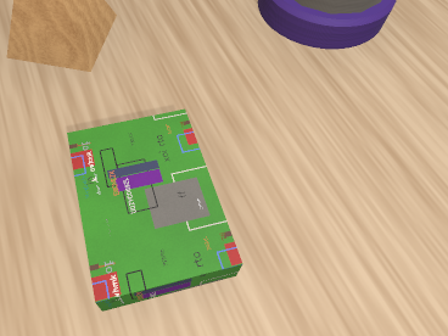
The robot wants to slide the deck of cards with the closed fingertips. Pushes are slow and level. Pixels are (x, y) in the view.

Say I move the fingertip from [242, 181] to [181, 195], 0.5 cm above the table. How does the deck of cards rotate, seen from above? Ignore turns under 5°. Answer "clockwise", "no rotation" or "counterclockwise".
no rotation
